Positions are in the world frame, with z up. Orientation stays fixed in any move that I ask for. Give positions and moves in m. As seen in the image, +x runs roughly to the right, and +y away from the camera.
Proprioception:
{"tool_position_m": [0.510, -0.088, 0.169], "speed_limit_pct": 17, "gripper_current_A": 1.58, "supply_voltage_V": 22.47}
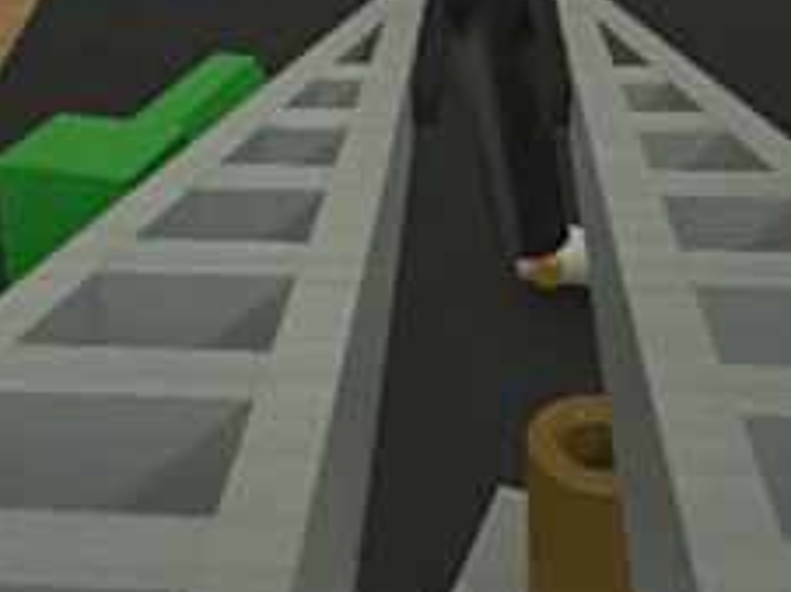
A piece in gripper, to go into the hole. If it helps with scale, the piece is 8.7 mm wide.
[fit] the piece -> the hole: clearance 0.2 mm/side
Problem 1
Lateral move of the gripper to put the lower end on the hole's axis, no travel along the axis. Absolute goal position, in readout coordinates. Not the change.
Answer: [0.519, -0.082, 0.169]
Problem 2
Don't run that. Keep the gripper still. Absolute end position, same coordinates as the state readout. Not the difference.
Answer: [0.510, -0.088, 0.169]
